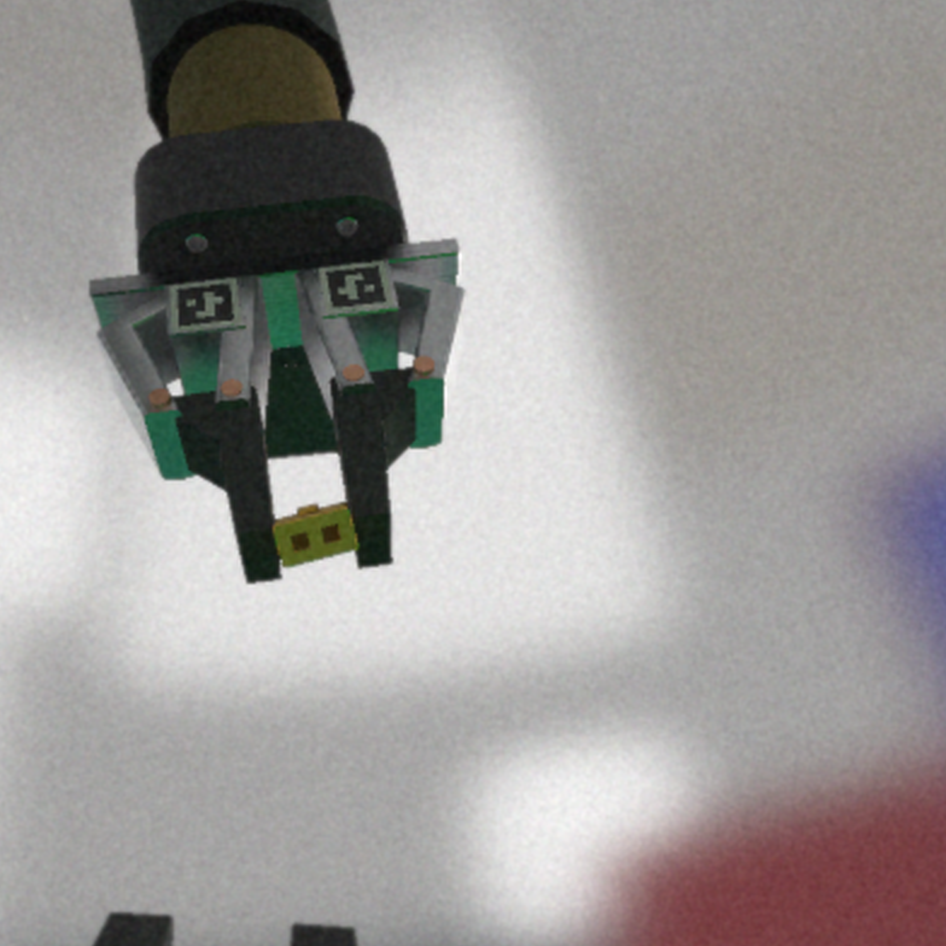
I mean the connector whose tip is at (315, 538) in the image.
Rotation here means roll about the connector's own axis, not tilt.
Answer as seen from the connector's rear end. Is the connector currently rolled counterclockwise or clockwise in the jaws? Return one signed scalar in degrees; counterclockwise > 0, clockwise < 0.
-6.8
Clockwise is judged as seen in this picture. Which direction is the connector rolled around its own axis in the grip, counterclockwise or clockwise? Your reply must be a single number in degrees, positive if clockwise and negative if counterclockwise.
-6.8
